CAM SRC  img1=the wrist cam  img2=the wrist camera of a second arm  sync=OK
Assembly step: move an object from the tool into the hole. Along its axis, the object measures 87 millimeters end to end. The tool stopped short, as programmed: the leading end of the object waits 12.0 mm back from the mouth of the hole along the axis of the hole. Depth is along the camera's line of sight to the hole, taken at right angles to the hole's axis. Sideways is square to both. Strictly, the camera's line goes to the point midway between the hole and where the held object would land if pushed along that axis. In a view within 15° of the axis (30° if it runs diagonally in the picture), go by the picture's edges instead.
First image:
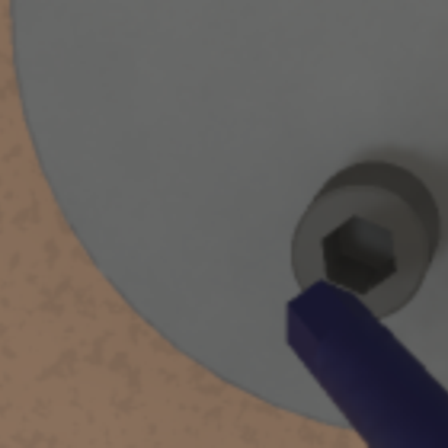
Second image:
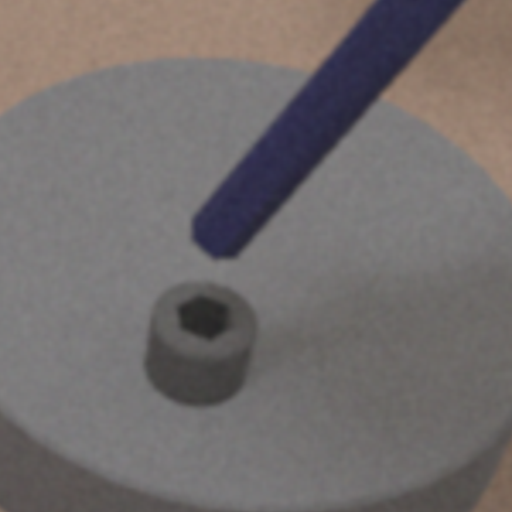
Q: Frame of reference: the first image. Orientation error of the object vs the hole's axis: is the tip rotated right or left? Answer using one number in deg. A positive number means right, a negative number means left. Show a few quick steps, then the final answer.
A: Tip at [319, 316]
20 mm back along its center line: [397, 407]
If it were straight, that would be at [262, 419]
The difference has a component of 113.7 px right
At about 15.62 px/mm, that's 113.7 / 15.62 = 7.3 mm
Its rear end leans asin(7.3 / 20) = 21° that way, so its tip points left
=> -21
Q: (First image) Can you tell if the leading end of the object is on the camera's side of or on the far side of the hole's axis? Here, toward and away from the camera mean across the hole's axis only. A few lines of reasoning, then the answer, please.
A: The first image: tip at [319, 316], hole at [358, 255]
The second image: tip at [211, 241], hole at [205, 317]
Let g be the gap along the axis, d the offset away from the first image's camera, and s the offset to the right in the first image
s ≈ -0.4 mm
In the first image it looks 5.1 mm out along the axis: 0.32 g + 0.95 d = 5.1
In the second image it looks 7.3 mm out along the axis: 0.68 g - 0.69 d - 0.23 s = 7.3
Solving: g = 12.0 mm, d = 1.3 mm
=> far side
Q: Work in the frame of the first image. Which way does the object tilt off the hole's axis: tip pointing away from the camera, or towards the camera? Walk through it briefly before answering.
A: Tip at [319, 316]
20 mm back along its center line: [397, 407]
If it were straight, that would be at [262, 419]
The difference has a component of 63.5 px towards the camera
At about 15.55 px/mm, that's 63.5 / 15.55 = 4.1 mm
Its rear end leans asin(4.1 / 20) = 12° that way, so its tip points away from the camera
=> away
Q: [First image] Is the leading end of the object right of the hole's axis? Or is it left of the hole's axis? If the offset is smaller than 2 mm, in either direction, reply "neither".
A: neither
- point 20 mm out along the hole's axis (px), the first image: [312, 339]
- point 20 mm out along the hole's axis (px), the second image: [233, 172]
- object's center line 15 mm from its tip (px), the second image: [301, 137]
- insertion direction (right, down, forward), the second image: [-0.06, 0.66, 0.75]
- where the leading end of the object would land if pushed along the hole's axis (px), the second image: [196, 324]
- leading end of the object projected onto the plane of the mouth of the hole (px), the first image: [346, 268]
